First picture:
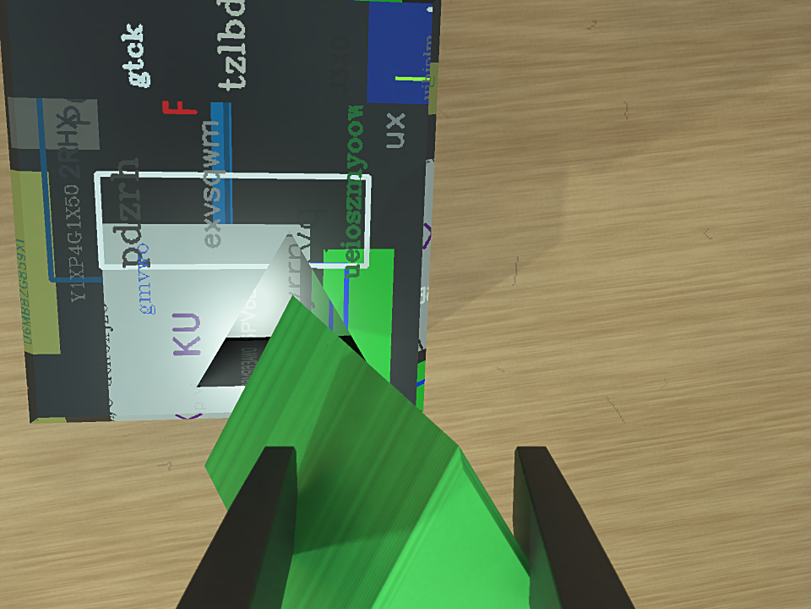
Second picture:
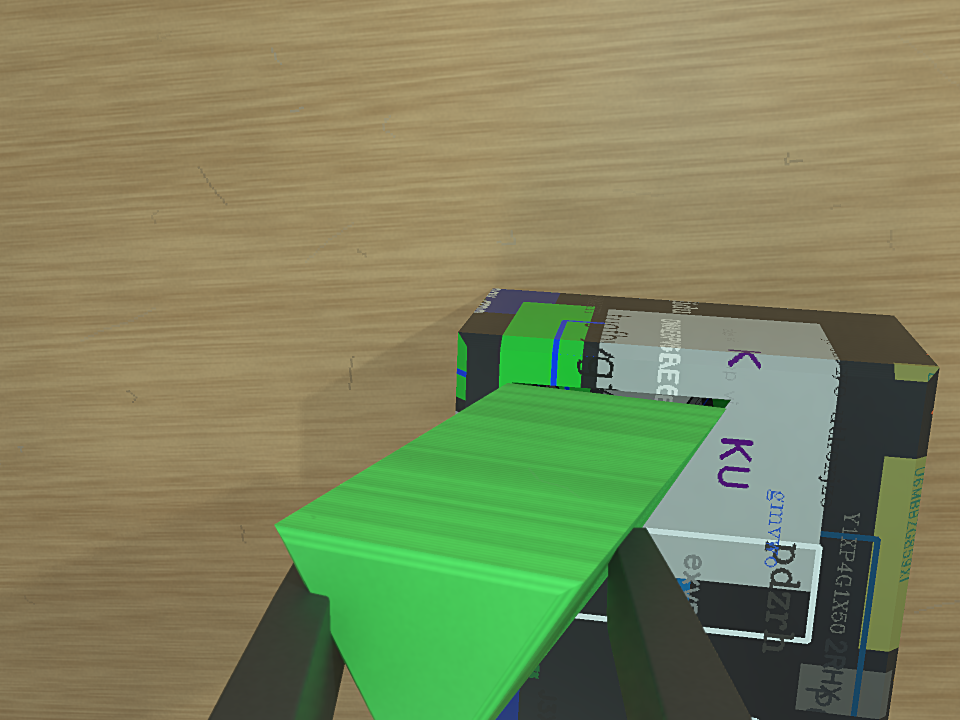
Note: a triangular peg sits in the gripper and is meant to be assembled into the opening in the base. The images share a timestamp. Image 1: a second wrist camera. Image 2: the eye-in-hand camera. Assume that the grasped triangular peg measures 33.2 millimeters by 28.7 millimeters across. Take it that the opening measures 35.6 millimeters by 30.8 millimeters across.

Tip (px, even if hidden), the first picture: (293, 397)
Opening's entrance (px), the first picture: (289, 335)
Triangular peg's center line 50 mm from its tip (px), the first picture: (407, 535)
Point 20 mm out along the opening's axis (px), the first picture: (294, 370)
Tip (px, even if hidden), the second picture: (613, 455)
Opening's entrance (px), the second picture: (615, 450)
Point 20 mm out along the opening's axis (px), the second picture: (609, 494)
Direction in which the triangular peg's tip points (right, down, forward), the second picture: [0.40, -0.21, 0.89]
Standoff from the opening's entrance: 1.8 cm
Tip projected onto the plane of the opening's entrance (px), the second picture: (618, 418)
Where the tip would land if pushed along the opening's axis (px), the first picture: (288, 362)

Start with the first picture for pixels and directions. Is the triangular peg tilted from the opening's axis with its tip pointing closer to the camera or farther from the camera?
Closer

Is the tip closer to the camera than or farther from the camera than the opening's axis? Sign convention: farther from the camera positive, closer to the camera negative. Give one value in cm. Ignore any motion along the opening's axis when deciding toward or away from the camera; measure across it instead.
0.5

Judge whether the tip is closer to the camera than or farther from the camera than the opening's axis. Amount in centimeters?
Farther, 0.5 cm

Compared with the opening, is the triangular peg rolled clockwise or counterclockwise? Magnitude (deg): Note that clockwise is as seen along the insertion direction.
Counterclockwise, 2°

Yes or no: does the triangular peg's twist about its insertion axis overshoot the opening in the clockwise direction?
No
